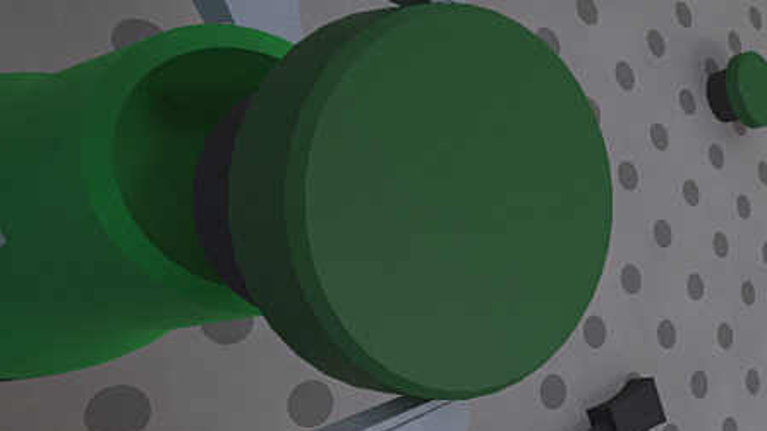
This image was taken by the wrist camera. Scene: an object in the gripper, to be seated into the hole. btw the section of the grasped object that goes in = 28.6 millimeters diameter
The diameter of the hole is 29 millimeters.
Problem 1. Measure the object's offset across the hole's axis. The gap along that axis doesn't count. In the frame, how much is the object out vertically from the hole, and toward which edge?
5 mm, toward the bottom edge
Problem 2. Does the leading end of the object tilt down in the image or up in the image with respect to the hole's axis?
Up
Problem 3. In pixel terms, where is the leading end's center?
[323, 201]
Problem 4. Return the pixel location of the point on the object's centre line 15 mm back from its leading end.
[417, 202]
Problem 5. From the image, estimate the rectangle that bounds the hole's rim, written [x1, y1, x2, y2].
[112, 47, 371, 290]
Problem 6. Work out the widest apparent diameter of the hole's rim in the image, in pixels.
269
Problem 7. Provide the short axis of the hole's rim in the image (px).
230
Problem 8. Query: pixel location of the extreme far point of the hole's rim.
[364, 146]
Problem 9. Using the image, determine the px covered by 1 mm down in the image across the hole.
8.7
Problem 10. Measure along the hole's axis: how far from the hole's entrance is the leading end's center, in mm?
11 mm
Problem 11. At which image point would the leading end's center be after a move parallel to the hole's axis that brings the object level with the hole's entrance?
[263, 214]
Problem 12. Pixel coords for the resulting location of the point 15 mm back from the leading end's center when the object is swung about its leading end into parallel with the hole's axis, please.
[416, 180]
